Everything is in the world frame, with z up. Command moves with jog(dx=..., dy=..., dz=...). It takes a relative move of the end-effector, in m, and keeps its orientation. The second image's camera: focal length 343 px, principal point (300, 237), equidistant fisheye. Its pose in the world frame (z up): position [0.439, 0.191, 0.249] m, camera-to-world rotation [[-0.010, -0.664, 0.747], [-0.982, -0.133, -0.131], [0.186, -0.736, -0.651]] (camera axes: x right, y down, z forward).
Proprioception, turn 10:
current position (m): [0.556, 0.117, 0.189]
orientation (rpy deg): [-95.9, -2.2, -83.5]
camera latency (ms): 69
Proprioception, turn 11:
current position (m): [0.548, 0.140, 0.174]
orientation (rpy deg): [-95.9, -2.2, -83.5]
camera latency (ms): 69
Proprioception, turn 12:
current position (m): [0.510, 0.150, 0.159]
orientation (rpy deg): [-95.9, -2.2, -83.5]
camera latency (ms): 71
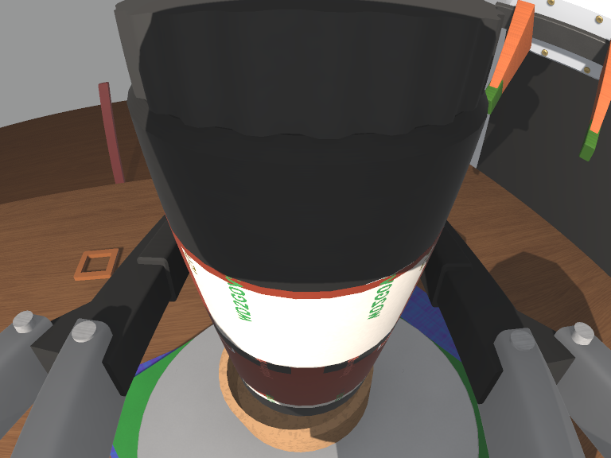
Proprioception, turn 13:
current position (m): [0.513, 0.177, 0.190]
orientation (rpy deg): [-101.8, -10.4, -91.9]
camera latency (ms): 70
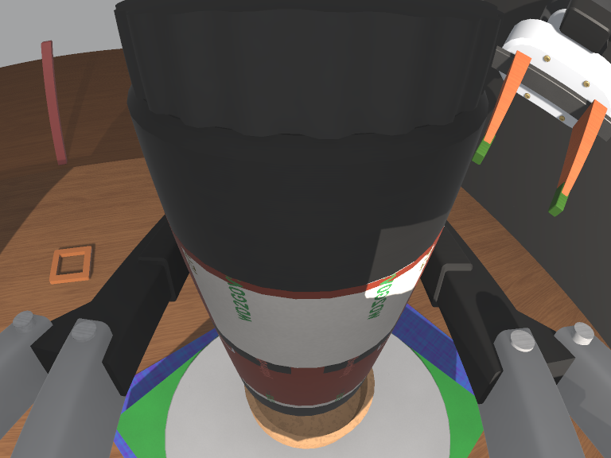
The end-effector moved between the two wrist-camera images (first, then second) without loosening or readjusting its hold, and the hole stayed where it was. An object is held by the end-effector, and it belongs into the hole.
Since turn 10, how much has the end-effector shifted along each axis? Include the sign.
[-0.043, 0.060, 0.001]
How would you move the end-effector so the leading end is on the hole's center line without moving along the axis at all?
jog(dx=0.000, dy=-0.007, dz=0.001)
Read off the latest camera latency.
70 ms
